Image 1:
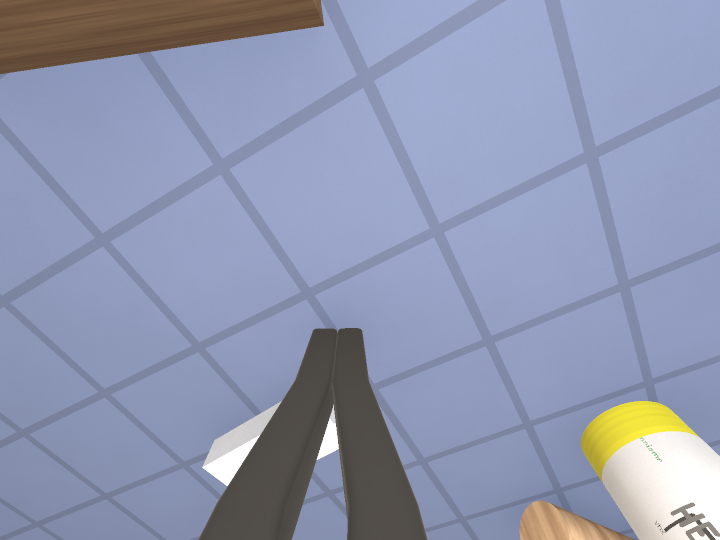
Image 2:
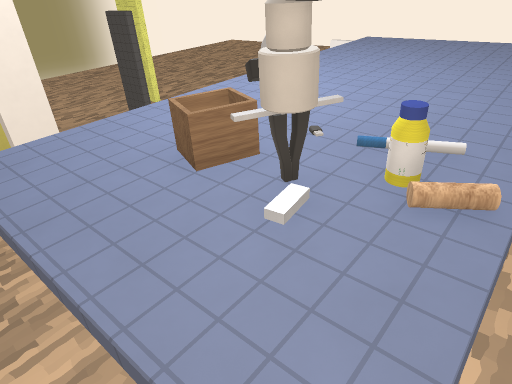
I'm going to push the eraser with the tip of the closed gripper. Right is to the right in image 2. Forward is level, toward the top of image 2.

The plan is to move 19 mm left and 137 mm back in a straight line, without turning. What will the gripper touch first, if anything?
The eraser
